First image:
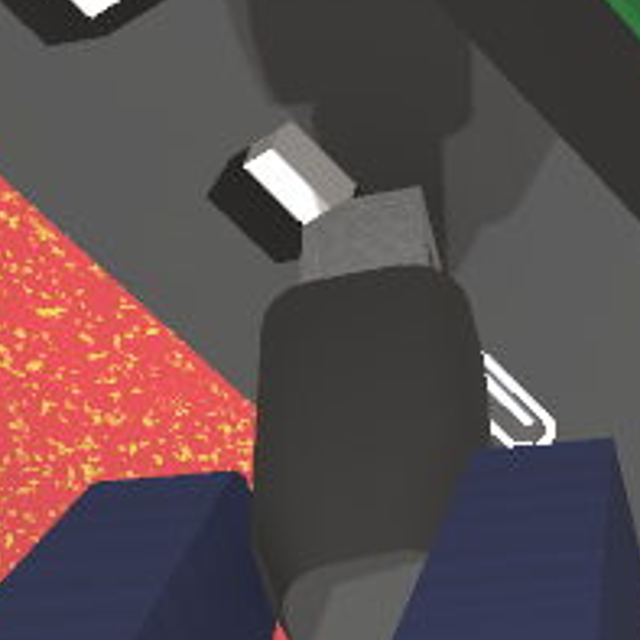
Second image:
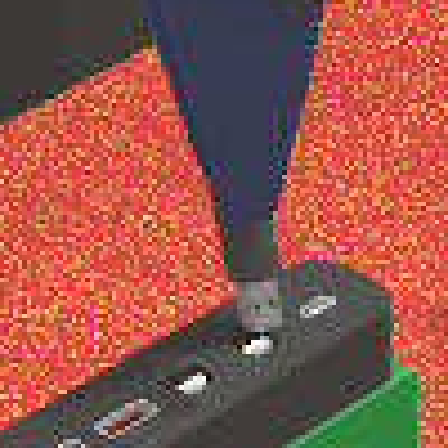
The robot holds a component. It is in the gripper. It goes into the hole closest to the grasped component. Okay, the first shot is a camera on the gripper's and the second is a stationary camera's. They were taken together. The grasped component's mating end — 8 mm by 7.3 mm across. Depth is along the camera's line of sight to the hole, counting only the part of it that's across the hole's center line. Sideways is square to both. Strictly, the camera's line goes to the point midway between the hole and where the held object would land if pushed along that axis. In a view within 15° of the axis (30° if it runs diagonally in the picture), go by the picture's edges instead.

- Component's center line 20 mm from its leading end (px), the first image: [376, 419]
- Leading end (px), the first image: [374, 251]
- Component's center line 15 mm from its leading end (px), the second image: [251, 260]

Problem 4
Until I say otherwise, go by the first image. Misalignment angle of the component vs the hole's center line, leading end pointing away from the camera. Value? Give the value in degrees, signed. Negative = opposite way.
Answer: 10

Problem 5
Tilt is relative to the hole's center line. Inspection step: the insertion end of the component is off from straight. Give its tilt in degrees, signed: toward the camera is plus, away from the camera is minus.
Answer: -10°

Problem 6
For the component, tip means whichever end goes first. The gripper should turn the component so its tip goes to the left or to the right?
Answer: So the tip goes to the right.

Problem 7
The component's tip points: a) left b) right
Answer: a
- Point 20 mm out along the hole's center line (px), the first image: [220, 403]
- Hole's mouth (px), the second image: [255, 342]
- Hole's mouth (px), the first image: [291, 200]
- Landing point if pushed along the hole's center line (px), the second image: [265, 328]

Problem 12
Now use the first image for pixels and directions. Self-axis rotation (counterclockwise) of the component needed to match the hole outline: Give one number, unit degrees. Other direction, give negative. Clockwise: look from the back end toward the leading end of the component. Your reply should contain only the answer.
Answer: 28

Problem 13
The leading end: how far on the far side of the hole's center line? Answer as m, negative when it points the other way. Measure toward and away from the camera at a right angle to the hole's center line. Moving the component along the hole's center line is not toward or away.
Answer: 0.0010
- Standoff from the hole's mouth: 0.0012 m
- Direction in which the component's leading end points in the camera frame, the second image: [0.19, 0.92, 0.34]
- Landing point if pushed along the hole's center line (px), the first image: [377, 240]
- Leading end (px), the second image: [264, 323]

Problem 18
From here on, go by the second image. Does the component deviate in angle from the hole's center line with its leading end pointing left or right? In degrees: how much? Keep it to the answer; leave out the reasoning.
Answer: 8 deg right

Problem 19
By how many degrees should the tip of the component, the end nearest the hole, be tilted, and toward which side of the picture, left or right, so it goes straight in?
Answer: 8° to the left

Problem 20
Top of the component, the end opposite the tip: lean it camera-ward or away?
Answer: Camera-ward
